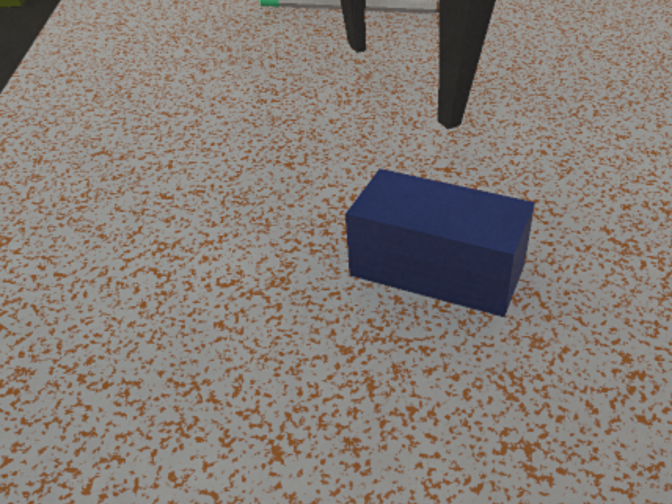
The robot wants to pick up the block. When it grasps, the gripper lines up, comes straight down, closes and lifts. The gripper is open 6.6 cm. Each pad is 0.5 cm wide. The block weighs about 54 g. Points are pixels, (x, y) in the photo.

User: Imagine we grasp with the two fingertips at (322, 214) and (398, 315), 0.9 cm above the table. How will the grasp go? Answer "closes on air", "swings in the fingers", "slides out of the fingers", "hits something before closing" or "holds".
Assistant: slides out of the fingers
